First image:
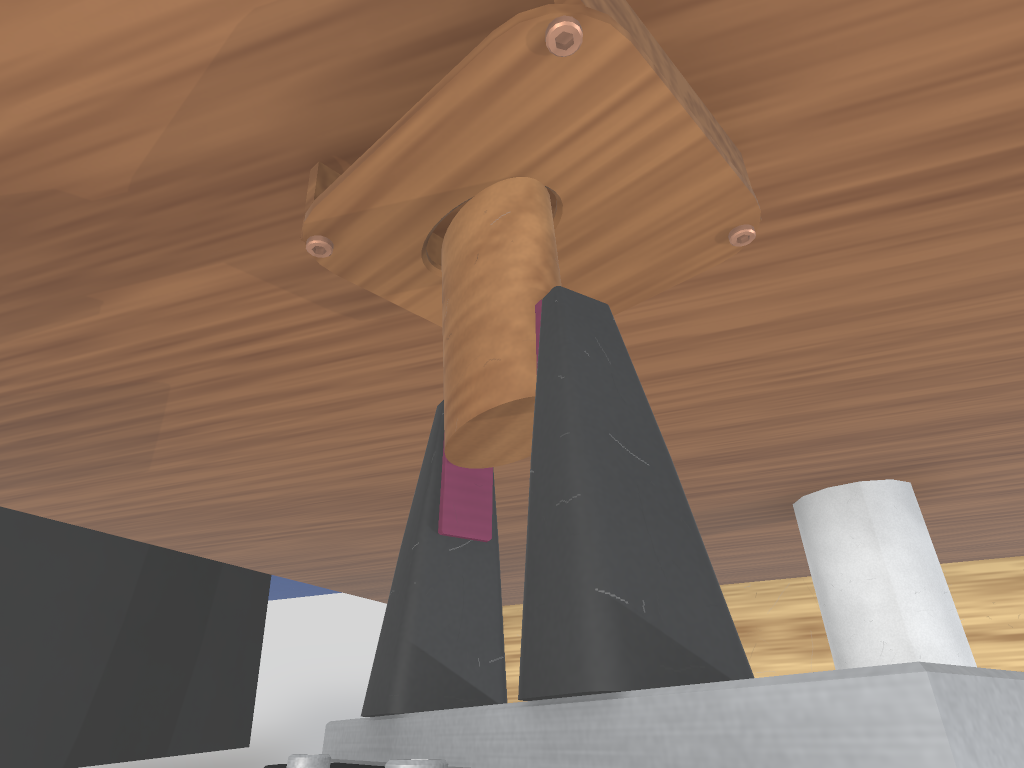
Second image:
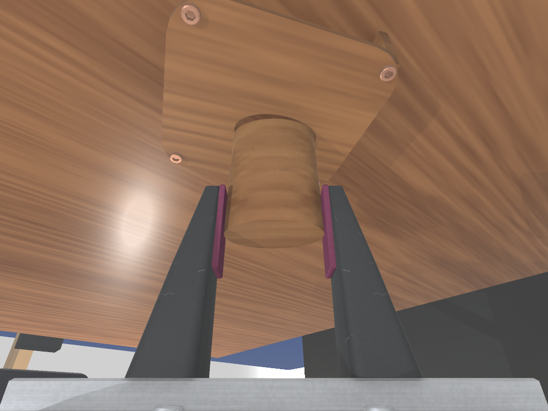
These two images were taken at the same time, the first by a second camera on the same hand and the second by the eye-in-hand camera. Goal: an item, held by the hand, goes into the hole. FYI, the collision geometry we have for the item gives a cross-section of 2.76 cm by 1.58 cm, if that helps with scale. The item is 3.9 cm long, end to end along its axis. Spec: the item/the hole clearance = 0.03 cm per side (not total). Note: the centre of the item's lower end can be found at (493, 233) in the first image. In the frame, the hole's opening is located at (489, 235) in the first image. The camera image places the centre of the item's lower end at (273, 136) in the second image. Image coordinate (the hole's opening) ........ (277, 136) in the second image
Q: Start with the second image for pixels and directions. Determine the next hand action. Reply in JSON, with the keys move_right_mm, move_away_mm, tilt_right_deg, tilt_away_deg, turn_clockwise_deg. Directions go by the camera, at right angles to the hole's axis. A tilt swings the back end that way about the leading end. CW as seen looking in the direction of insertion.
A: {"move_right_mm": 1.4, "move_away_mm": 0.2, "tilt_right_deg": 1, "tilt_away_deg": 1, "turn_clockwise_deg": 18}
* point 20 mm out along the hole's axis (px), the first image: (493, 331)
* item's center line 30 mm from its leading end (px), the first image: (504, 384)
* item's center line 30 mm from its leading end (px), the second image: (273, 209)
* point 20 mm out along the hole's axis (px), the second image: (279, 181)
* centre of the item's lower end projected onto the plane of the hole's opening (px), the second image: (273, 135)
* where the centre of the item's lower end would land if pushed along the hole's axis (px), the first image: (493, 231)
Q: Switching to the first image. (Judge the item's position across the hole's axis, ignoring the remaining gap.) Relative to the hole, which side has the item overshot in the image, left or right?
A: Right
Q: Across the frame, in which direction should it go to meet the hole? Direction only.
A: left
